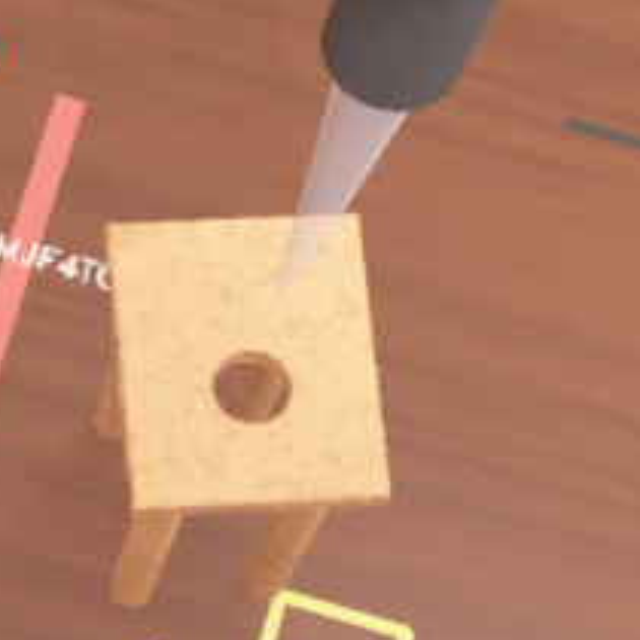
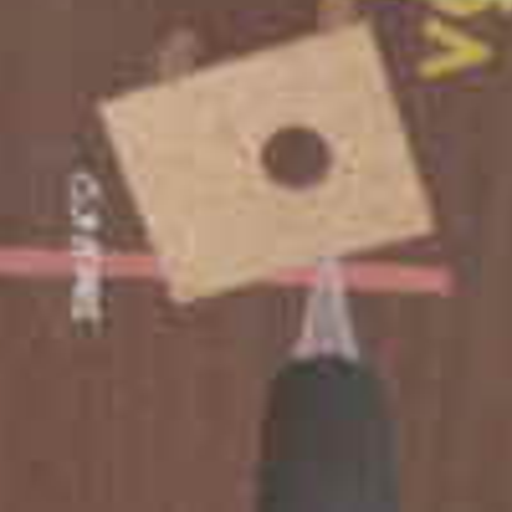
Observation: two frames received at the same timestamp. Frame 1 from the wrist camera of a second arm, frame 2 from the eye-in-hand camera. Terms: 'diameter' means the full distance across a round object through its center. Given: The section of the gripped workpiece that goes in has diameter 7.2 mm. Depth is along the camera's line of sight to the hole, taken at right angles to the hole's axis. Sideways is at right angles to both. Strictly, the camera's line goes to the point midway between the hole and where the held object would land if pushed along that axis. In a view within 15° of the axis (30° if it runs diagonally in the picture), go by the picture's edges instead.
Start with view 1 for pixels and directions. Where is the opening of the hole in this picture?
(252, 387)
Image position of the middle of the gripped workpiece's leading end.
(284, 287)
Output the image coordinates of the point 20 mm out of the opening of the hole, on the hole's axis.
(295, 285)
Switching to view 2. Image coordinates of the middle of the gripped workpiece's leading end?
(326, 256)
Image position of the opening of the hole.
(295, 159)
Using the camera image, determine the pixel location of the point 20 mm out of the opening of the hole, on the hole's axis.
(291, 224)
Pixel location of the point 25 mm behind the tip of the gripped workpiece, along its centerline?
(326, 358)
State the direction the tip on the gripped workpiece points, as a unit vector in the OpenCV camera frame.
[0.00, -0.59, 0.81]
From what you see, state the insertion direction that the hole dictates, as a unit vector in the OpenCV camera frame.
[0.01, -0.60, 0.80]
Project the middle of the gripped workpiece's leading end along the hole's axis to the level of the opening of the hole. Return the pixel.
(328, 171)
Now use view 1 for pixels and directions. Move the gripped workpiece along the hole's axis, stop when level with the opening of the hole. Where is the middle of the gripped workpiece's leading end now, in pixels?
(230, 416)
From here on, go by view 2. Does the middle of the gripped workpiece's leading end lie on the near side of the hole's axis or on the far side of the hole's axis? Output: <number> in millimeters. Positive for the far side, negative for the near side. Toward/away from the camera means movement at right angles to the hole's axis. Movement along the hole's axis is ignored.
+1.4
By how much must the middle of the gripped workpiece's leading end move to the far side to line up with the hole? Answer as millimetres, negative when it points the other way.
-1.4
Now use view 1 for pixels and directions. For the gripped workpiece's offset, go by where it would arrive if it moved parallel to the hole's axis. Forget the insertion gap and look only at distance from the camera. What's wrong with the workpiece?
Too close to the camera.
